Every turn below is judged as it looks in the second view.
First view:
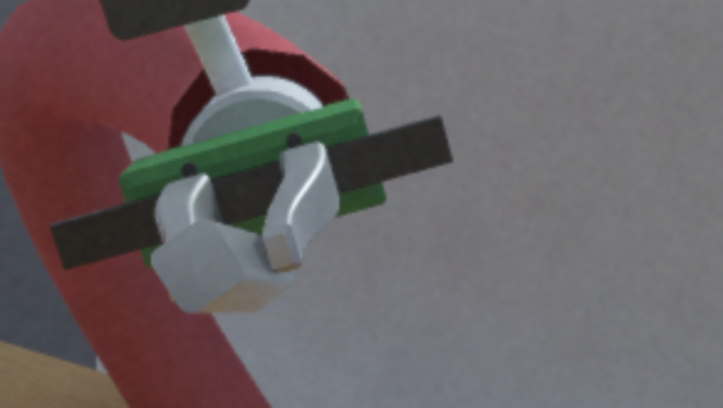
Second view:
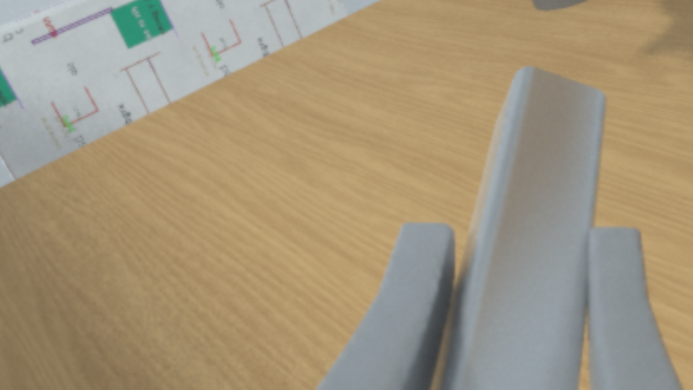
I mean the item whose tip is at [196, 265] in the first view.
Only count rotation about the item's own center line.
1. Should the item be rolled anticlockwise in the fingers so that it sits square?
Yes
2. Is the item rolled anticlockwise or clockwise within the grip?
Clockwise
